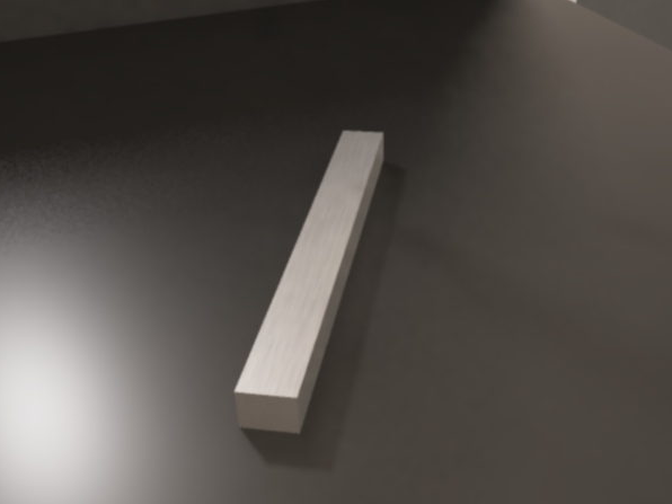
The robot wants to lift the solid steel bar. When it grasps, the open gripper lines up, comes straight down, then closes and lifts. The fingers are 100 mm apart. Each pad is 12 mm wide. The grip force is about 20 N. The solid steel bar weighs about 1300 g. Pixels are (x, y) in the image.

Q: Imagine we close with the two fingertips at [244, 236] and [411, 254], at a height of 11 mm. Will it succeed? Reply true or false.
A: true
